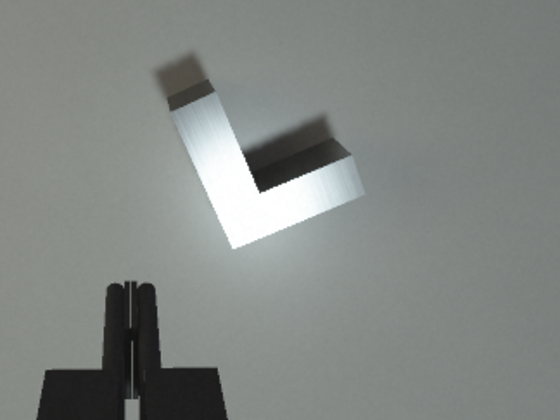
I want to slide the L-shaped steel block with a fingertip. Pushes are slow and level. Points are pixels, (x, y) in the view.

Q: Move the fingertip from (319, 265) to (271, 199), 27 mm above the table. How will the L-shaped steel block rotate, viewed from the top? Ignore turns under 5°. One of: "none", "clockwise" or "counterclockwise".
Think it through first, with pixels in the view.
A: In the view, it goes mostly up.
The center of mass is at (252, 171). Projected to the push's height, it's at (256, 179).
The push's line passes through the center of mass.
Pushing up, through the center of mass, slides it with almost no turn.
Answer: none
